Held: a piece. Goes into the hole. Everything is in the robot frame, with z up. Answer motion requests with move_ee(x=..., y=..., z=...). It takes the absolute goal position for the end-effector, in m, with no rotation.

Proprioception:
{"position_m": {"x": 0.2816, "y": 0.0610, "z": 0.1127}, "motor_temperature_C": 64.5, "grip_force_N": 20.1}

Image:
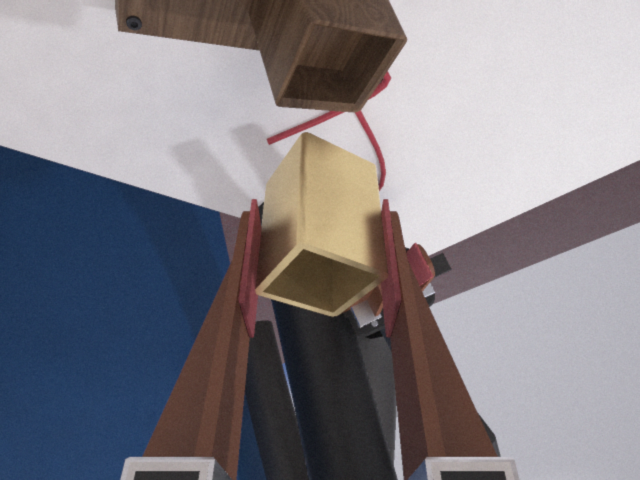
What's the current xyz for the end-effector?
{"x": 0.2816, "y": 0.0610, "z": 0.1127}

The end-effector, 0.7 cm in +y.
move_ee(x=0.2816, y=0.0680, z=0.1127)

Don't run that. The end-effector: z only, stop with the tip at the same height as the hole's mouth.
move_ee(x=0.2816, y=0.0610, z=0.0811)
